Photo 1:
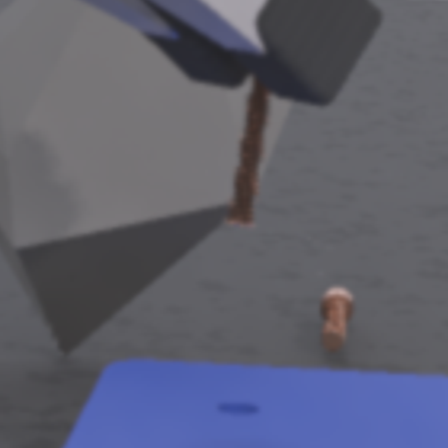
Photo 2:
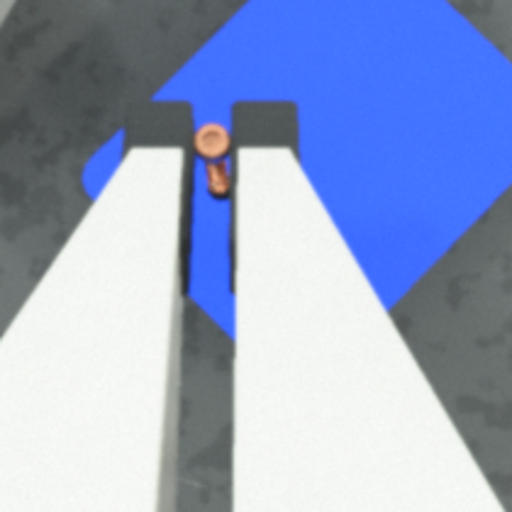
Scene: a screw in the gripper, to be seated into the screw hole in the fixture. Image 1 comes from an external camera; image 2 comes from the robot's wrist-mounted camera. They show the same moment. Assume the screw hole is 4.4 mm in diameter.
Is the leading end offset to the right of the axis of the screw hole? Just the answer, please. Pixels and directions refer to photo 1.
no
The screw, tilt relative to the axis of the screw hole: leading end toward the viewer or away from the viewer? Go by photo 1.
toward
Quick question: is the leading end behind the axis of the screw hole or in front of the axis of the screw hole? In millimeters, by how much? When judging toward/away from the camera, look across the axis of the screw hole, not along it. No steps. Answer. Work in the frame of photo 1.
in front, 0.6 mm
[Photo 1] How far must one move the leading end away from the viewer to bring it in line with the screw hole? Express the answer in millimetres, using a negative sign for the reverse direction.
0.6
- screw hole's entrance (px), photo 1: x=238, y=408
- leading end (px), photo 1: x=239, y=224
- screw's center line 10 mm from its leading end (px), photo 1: x=255, y=124
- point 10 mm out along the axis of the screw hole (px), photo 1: x=242, y=312
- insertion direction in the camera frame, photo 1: [-0.02, 0.96, 0.27]
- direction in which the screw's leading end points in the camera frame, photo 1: [-0.15, 0.98, 0.16]
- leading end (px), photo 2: x=218, y=182
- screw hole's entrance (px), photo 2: x=221, y=187
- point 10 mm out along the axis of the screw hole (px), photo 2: x=219, y=182
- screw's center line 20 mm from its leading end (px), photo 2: x=212, y=142
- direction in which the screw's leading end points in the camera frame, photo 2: [0.01, 0.26, 0.96]
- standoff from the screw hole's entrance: 19.0 mm
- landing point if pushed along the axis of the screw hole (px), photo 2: x=221, y=193
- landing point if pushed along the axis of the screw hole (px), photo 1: x=232, y=409
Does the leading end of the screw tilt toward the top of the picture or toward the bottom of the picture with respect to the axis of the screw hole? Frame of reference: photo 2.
down
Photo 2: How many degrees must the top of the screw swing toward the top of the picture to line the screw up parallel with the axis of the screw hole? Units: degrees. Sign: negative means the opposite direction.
-9
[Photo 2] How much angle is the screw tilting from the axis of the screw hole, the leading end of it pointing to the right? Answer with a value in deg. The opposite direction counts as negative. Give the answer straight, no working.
1
